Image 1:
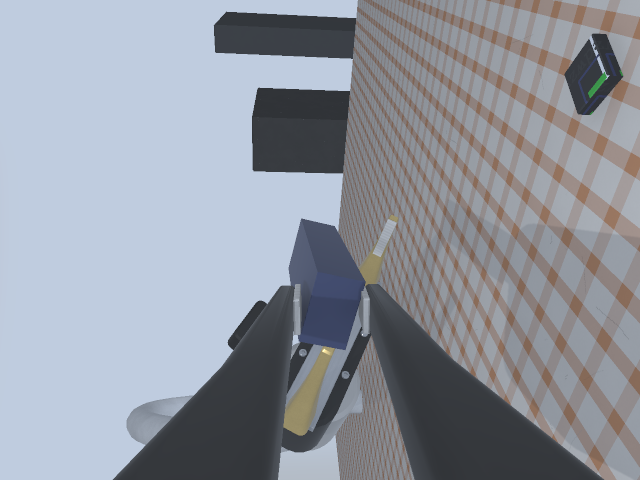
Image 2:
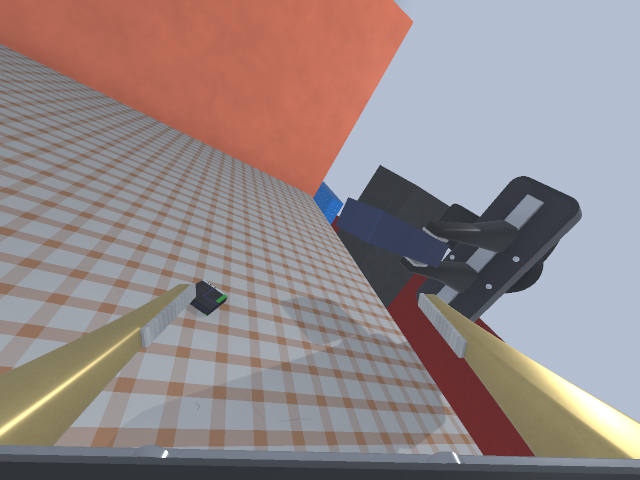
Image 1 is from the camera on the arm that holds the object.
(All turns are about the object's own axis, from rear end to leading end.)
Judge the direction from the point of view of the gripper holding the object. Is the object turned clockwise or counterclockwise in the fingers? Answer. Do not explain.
clockwise
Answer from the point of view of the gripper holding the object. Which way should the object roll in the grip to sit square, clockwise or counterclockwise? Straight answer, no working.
counterclockwise
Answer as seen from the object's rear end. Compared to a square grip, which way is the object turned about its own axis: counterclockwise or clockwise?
clockwise
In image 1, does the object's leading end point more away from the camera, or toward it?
away
